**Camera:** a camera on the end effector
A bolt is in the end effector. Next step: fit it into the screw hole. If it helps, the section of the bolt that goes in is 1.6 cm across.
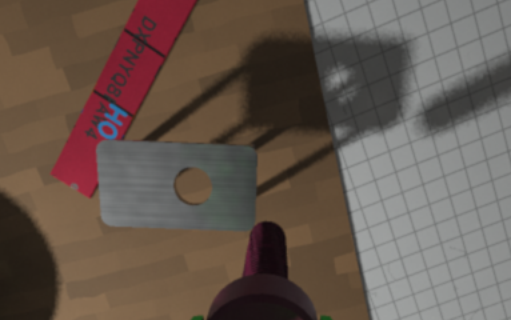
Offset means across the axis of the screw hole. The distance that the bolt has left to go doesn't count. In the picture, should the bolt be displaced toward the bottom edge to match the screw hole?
No
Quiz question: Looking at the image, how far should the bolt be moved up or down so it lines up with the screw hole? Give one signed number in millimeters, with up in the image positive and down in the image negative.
+21 mm
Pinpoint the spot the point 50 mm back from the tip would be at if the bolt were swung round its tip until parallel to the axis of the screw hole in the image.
(264, 273)
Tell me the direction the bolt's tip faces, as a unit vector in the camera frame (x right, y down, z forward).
[0.00, -0.36, 0.93]
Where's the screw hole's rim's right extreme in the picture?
(211, 186)
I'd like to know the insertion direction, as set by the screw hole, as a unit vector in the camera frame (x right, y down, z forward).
[0.00, -0.33, 0.94]
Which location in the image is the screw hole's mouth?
(192, 186)
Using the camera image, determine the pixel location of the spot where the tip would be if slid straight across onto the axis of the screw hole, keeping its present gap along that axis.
(190, 188)
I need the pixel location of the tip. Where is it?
(267, 238)
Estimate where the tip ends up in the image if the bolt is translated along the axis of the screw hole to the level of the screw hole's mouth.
(267, 234)
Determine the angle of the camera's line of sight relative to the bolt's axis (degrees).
16°
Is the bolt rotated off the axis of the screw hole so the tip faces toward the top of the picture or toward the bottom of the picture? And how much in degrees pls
up, 2°
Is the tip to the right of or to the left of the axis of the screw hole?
right
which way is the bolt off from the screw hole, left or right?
right
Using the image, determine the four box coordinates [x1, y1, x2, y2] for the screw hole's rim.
[173, 167, 211, 205]
